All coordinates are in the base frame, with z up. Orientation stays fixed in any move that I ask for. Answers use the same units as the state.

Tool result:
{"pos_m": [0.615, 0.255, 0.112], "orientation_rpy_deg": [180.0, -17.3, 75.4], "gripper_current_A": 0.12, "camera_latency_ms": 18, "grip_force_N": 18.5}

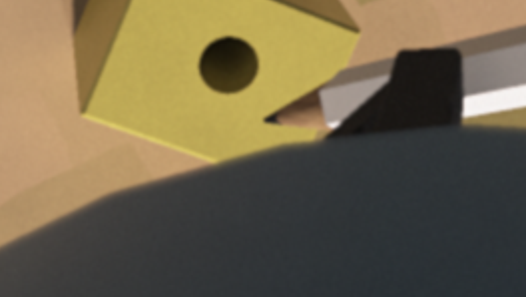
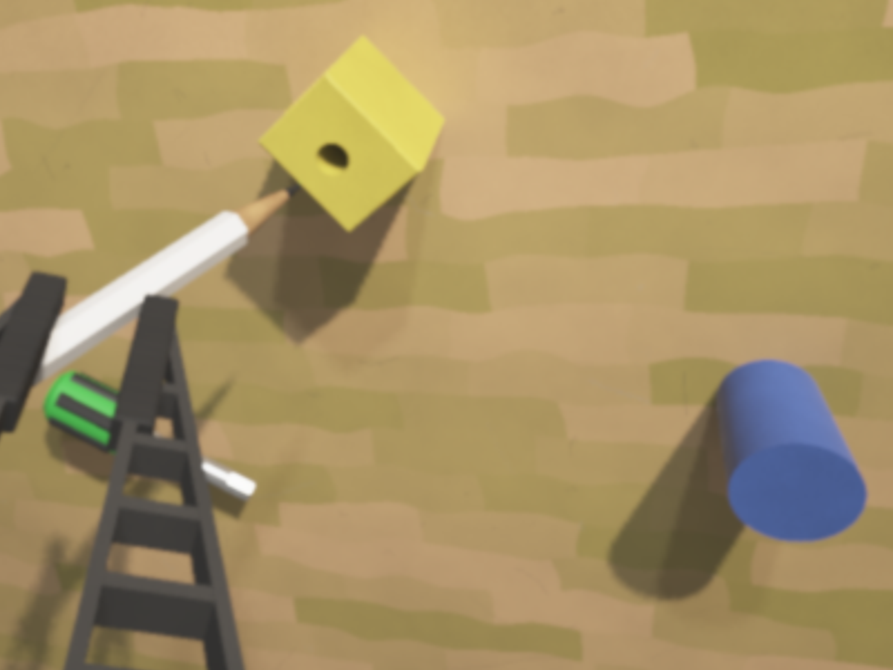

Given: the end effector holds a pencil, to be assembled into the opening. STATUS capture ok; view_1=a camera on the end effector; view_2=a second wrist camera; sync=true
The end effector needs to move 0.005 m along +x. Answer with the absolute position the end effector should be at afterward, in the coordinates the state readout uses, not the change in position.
[0.620, 0.255, 0.112]
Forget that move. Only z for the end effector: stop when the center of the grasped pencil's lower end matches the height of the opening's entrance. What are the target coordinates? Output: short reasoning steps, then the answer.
Now at [0.615, 0.255, 0.112]
Move by [0.000, 0.000, -0.023]
x: 0.615 + 0.000 = 0.615
y: 0.255 + 0.000 = 0.255
z: 0.112 - 0.023 = 0.089
Answer: [0.615, 0.255, 0.089]
